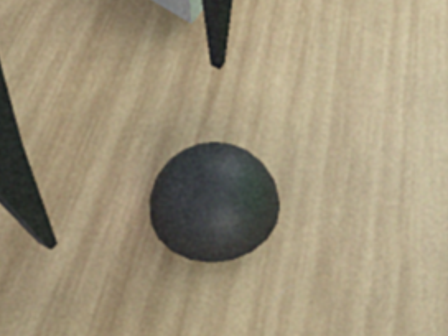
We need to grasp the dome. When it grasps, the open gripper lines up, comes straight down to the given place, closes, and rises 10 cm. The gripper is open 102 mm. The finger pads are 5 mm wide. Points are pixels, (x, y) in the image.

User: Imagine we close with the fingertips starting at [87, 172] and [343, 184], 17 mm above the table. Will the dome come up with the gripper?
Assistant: No
